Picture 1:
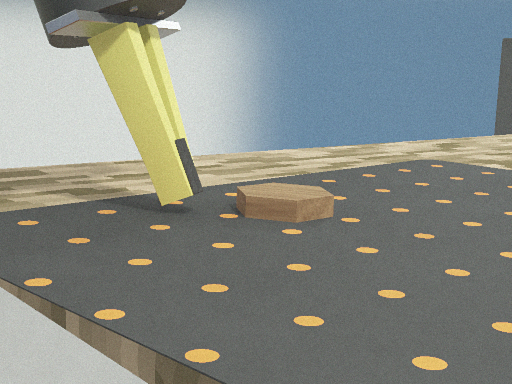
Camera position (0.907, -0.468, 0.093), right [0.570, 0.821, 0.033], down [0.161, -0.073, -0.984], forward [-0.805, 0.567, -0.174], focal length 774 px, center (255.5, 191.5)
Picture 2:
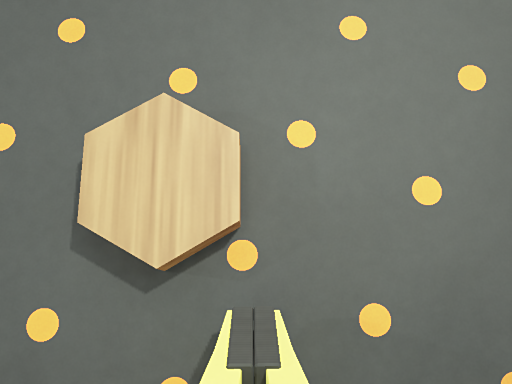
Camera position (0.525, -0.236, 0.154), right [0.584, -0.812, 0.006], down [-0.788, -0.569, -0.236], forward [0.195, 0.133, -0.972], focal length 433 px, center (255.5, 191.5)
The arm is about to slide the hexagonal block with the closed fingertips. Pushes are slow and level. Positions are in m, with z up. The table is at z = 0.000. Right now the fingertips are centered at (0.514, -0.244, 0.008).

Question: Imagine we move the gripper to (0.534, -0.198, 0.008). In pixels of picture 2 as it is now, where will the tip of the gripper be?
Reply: (179, 208)

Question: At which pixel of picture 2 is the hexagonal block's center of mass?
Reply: (164, 181)

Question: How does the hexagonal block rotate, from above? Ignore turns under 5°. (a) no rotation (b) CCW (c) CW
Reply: a

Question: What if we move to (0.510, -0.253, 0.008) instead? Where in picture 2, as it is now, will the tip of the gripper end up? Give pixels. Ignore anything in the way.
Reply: (270, 368)
